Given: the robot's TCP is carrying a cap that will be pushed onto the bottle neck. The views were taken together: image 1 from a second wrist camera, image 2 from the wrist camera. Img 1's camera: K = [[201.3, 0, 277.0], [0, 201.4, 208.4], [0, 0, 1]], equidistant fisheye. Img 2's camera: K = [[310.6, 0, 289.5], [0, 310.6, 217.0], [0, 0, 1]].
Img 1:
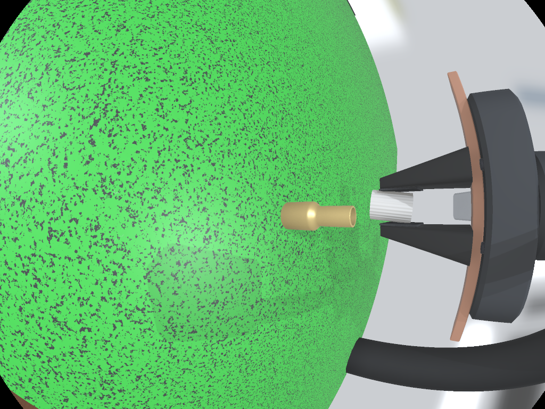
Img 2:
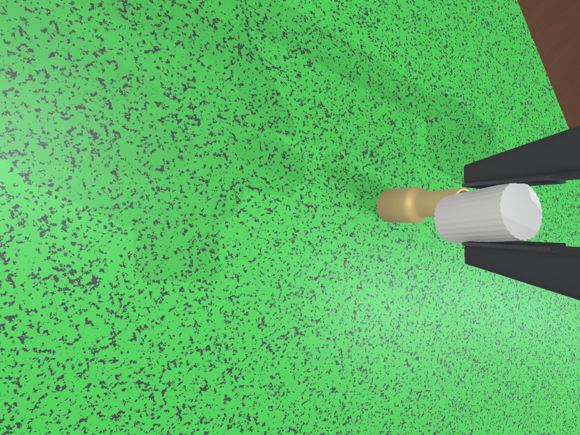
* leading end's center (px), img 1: x=372, y=204
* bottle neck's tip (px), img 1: x=353, y=216
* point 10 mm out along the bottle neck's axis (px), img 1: x=371, y=216
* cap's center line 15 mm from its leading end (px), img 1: x=396, y=206
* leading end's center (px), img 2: x=453, y=219
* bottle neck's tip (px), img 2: x=464, y=202
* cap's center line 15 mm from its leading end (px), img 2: x=491, y=214
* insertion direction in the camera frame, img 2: [-0.41, 0.00, 0.91]
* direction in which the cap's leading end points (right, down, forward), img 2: [-0.32, 0.11, 0.94]
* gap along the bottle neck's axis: 0.71 cm
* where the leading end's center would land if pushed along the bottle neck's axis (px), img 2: x=436, y=219
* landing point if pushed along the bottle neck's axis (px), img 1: x=360, y=204
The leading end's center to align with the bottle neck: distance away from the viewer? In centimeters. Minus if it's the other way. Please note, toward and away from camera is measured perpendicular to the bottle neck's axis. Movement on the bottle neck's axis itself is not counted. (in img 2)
1.57
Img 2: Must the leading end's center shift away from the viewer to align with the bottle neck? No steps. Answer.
yes
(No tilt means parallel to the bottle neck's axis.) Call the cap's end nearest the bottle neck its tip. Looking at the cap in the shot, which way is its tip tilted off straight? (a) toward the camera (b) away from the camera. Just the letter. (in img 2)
b
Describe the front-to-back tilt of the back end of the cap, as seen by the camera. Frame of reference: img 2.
Leaning toward the camera
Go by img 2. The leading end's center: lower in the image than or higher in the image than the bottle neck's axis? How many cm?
lower, 0.63 cm
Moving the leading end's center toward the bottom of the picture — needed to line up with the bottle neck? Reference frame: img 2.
no
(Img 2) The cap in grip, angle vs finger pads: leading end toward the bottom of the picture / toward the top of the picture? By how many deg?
down, 6 deg
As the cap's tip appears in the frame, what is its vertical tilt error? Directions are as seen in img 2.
Tip tilted down
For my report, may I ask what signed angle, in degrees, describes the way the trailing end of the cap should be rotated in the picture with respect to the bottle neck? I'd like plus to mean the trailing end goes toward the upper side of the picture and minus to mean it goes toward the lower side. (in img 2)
-6°
